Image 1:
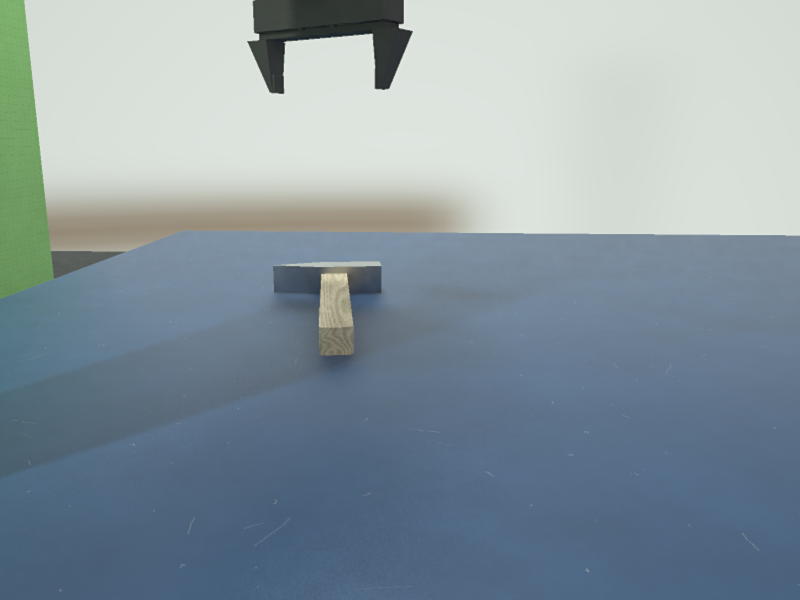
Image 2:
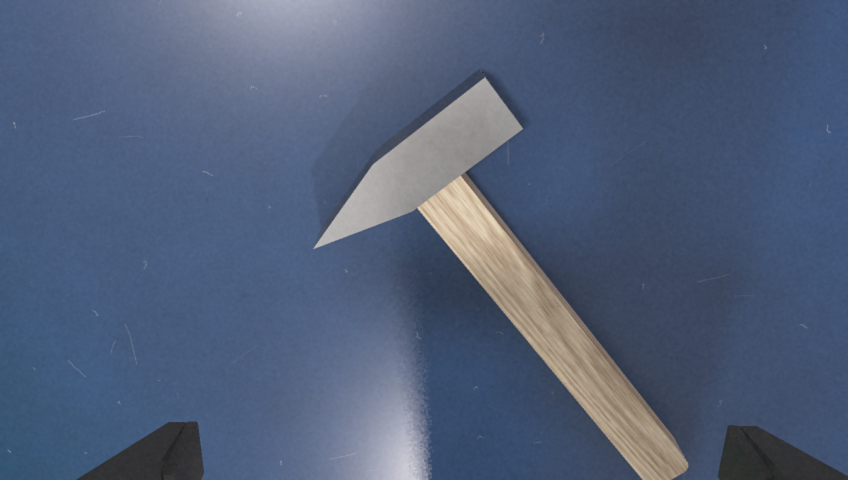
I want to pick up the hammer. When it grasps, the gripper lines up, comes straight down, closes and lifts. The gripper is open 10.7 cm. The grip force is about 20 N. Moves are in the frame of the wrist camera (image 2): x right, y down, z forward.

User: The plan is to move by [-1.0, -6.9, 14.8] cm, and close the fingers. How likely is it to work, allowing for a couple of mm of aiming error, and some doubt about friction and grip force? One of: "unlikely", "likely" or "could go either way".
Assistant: could go either way
